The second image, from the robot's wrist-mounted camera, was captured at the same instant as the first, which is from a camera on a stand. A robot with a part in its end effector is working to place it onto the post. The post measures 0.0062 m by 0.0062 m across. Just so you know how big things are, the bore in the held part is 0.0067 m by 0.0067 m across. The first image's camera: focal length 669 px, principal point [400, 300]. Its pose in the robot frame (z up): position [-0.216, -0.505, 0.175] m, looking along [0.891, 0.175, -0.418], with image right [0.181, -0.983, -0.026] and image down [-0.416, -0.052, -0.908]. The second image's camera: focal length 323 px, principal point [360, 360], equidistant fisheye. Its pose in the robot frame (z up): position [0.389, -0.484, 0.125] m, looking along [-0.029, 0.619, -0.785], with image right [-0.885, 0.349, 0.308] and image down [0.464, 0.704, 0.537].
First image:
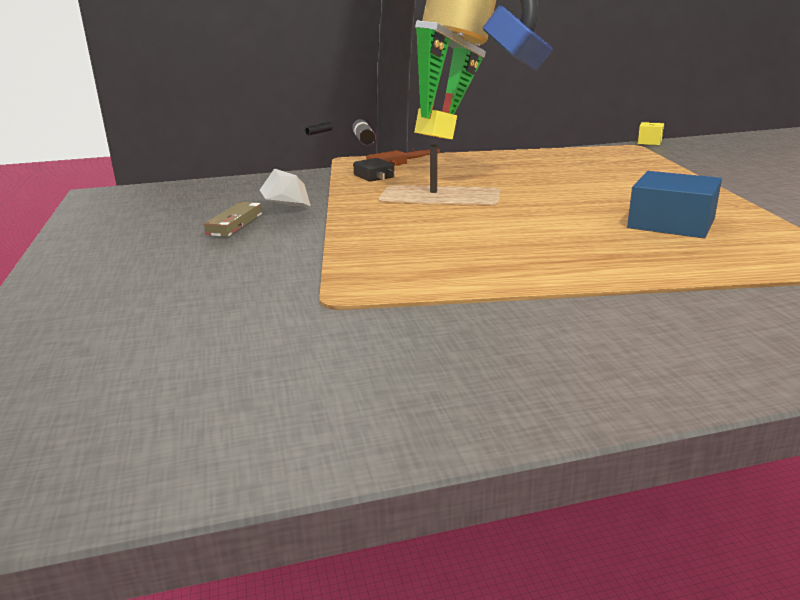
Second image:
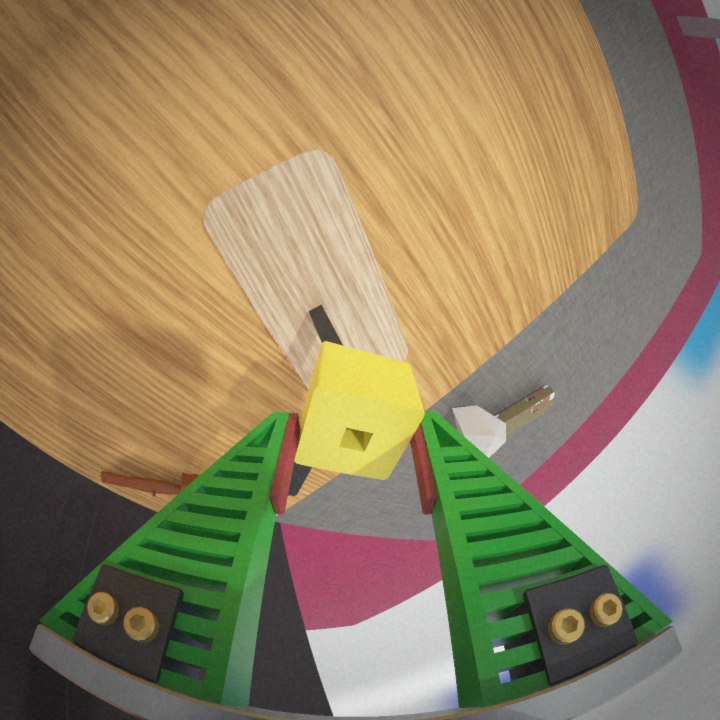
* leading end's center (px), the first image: [433, 135]
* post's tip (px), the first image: [433, 145]
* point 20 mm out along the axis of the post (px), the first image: [433, 122]
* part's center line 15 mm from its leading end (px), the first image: [436, 119]
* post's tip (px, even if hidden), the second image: [346, 372]
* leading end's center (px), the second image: [354, 388]
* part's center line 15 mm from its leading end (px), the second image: [355, 423]
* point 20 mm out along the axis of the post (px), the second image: [367, 414]
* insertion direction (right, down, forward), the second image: [-0.31, -0.54, 0.79]
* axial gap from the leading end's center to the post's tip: 8 mm
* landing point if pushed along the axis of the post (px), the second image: [346, 372]
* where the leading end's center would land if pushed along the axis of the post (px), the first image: [433, 145]

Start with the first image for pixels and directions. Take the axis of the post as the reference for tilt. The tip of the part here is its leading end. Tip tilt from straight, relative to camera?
12.3° toward the camera.

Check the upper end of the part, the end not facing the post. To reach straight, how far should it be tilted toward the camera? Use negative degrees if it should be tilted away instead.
12.3°

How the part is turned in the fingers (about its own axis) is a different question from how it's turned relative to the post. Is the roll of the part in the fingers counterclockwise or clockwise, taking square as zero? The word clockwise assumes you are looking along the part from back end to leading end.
clockwise

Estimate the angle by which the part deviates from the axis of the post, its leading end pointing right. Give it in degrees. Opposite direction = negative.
-11.3

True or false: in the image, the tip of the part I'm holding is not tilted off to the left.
False

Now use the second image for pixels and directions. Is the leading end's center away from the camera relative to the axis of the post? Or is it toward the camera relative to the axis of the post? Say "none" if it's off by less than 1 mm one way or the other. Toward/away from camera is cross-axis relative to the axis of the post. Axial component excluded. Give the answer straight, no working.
none
